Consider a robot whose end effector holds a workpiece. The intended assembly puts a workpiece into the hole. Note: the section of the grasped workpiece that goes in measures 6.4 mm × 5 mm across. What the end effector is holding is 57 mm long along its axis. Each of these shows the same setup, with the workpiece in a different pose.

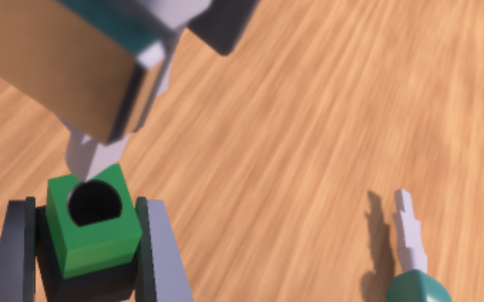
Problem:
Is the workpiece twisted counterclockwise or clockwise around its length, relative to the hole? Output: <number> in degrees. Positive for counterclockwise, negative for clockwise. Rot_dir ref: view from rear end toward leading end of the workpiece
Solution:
+23

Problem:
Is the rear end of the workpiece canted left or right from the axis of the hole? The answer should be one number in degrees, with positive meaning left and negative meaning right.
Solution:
-4

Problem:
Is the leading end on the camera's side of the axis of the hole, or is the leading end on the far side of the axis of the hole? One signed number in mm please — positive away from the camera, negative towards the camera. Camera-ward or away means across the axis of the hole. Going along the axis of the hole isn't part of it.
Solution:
-4

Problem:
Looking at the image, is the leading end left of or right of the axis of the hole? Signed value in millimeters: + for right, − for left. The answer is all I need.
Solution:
-1
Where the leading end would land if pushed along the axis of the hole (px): [79, 228]

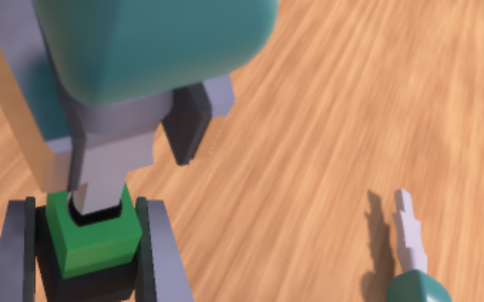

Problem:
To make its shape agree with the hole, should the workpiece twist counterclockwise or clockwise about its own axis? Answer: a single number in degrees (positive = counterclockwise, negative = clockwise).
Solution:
-2

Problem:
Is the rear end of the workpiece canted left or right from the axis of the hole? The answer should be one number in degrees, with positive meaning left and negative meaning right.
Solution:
0

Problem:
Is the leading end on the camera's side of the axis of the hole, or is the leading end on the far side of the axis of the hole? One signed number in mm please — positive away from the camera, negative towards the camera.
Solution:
0

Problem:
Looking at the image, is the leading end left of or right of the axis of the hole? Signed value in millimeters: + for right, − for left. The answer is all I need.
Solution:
0
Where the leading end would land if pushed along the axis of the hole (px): [94, 206]

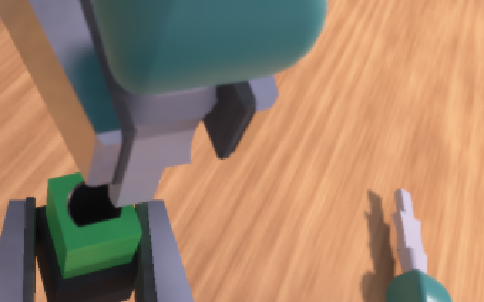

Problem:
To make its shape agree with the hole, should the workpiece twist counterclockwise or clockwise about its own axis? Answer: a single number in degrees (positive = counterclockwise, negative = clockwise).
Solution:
+4

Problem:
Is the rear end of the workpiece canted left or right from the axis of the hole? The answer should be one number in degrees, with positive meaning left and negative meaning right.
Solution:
0

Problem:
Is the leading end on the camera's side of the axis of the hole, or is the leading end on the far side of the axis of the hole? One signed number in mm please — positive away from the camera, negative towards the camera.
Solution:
+3

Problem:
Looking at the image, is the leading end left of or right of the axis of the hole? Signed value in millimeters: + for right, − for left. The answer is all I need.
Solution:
+4
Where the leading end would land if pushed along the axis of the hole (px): [129, 197]

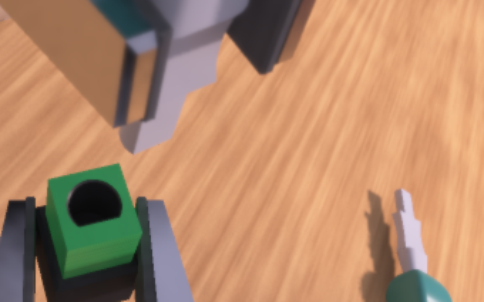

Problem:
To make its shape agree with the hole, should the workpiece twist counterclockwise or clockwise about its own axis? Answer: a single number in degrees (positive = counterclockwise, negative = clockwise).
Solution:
-10

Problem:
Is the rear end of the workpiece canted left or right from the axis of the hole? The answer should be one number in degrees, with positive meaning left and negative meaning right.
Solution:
+1

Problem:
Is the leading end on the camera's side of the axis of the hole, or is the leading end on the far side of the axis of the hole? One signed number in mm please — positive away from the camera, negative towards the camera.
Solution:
+3

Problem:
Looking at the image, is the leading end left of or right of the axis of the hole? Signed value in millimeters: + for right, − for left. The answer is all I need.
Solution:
+4
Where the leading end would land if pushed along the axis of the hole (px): [126, 196]
